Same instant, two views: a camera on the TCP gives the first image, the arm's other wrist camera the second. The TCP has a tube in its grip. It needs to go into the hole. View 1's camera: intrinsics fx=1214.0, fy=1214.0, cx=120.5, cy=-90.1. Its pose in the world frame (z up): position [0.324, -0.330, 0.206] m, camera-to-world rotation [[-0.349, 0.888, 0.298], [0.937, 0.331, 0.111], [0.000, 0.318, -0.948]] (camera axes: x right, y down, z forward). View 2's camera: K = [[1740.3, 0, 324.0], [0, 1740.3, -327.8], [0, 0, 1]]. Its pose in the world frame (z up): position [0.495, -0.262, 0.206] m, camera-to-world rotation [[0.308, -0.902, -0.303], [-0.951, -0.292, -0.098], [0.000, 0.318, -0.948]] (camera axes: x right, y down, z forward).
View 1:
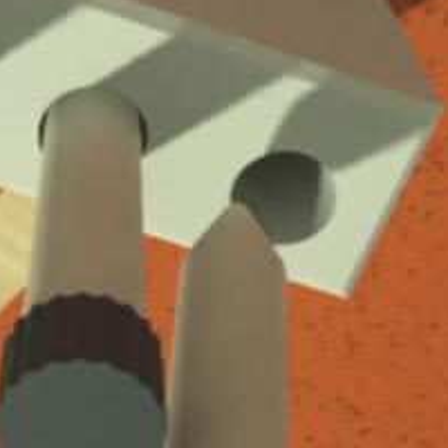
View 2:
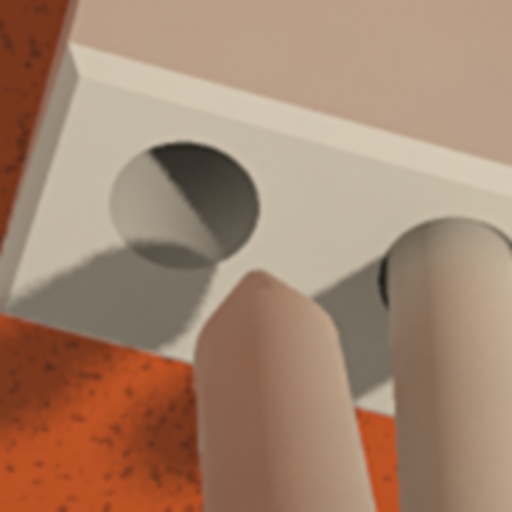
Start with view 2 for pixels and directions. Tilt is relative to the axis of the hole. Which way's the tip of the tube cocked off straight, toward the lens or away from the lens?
Away
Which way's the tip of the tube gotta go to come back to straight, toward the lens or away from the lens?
Toward
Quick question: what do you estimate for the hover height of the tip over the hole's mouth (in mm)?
7.8 mm
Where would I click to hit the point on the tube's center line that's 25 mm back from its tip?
[282, 462]
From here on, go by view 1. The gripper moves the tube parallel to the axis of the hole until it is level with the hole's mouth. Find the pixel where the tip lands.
[231, 179]
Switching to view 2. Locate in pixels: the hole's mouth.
[184, 206]
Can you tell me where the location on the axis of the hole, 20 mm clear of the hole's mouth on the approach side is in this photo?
[166, 354]
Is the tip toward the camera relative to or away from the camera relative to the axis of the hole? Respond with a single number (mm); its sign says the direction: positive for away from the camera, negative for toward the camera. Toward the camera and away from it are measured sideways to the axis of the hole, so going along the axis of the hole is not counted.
2.0
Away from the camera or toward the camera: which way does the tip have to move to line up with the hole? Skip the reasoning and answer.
Toward
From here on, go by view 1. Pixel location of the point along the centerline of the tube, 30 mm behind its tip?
[226, 406]
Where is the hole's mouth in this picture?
[283, 198]
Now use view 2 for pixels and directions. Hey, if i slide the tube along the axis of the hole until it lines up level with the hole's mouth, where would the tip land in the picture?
[260, 230]
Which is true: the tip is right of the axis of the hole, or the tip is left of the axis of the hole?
Right
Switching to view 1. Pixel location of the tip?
[236, 212]
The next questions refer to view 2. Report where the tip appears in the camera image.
[257, 284]
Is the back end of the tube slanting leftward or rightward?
It slants rightward.
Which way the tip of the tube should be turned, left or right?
It should be turned to the right.
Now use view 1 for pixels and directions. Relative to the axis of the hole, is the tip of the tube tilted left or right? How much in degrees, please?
Right, 8°
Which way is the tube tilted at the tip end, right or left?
Right
